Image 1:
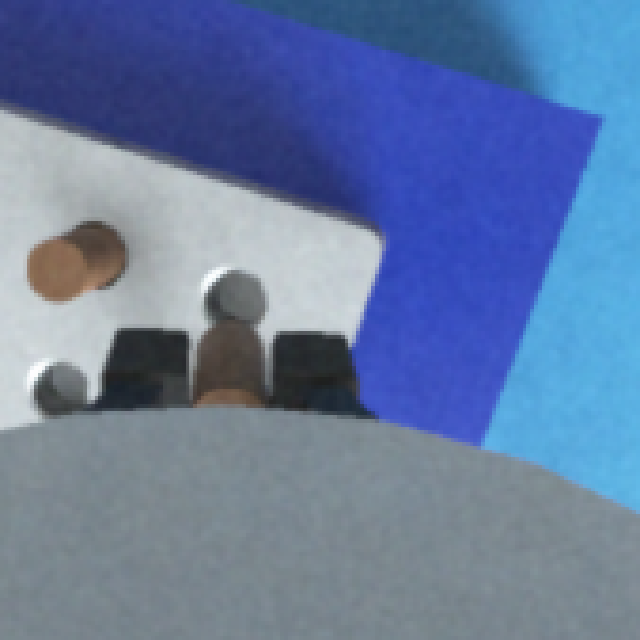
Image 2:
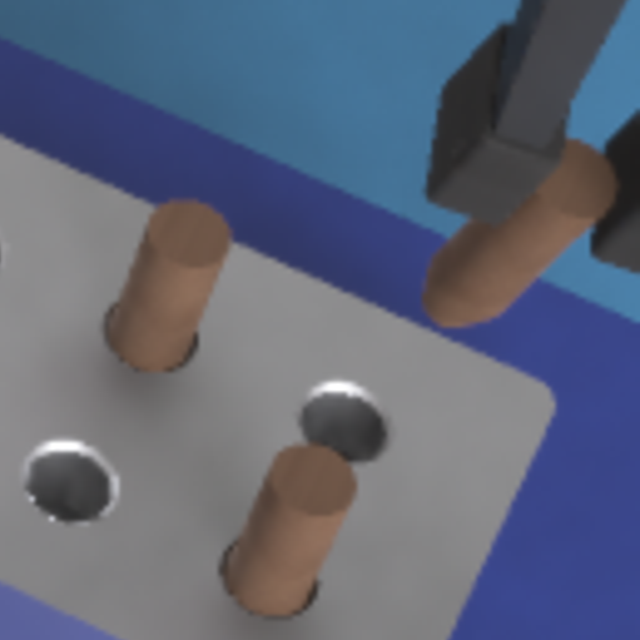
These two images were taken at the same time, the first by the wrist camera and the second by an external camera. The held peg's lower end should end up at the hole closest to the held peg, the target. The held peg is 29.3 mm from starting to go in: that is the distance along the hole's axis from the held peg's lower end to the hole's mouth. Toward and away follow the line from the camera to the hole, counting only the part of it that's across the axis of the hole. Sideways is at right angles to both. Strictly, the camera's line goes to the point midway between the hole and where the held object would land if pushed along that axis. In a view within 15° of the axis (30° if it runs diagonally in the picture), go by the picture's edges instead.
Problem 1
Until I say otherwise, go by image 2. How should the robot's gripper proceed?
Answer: Tilt the held peg's rear end 11° left and 5° farther from the camera, pivoting on its tip. Move the held peg 4.9 mm left. Then guide it straight in.
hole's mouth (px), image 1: (233, 301)
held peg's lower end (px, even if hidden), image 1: (231, 341)
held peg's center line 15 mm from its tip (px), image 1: (230, 375)
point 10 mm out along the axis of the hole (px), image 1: (223, 310)
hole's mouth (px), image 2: (345, 423)
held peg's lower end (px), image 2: (446, 304)
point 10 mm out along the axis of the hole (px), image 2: (366, 378)
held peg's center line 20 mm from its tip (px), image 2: (520, 230)
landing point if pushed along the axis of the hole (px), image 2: (382, 440)
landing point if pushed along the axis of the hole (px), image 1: (259, 310)

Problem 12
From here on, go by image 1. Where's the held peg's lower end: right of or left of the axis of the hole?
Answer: right

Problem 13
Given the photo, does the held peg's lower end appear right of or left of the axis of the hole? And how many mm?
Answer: 4.7 mm right

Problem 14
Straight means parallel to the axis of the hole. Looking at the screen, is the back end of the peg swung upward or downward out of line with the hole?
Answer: downward

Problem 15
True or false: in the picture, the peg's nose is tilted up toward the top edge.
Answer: True
